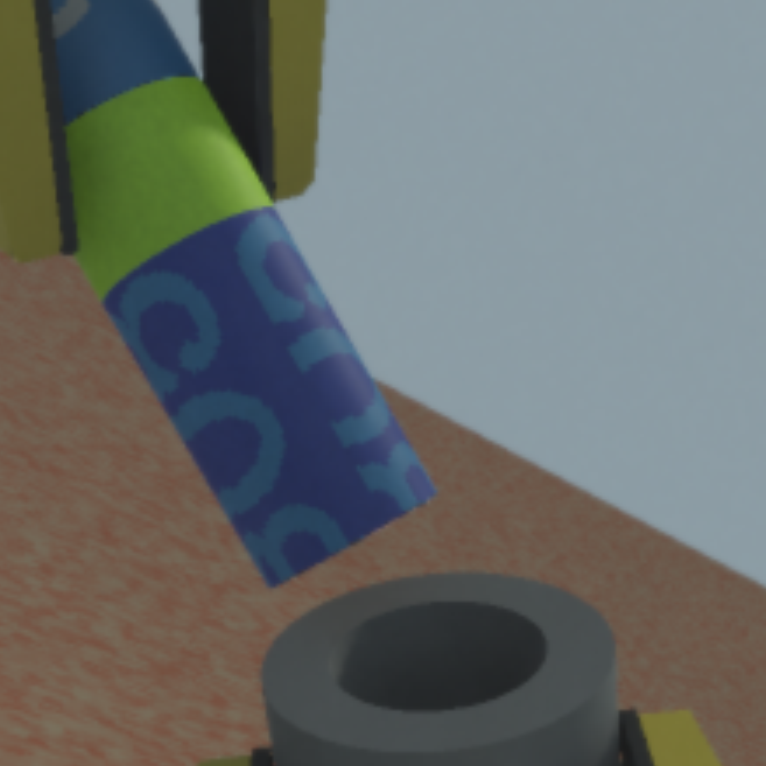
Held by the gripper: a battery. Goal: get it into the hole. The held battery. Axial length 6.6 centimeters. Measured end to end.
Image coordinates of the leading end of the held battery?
(355, 542)
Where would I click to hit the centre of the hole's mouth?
(438, 652)
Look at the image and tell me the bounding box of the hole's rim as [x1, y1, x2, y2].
[329, 601, 547, 711]
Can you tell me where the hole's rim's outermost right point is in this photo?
(546, 640)
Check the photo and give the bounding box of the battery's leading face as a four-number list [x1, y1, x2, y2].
[270, 495, 438, 591]
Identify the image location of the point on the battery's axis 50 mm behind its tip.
(82, 71)
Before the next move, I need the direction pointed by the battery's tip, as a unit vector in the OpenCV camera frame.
[0.49, 0.87, 0.08]
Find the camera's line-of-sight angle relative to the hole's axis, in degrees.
60 degrees
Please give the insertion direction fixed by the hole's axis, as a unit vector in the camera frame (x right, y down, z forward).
[0.07, 0.89, 0.44]
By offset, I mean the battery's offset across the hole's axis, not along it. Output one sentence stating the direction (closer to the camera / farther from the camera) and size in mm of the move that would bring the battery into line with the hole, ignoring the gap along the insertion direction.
Move it 12.2 mm closer to the camera.
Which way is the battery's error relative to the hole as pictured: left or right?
Left
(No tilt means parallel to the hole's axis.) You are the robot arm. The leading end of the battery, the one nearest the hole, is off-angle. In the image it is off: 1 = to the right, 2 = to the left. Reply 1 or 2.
1
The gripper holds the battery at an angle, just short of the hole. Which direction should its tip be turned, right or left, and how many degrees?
Left, 24 degrees
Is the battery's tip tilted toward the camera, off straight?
Yes.
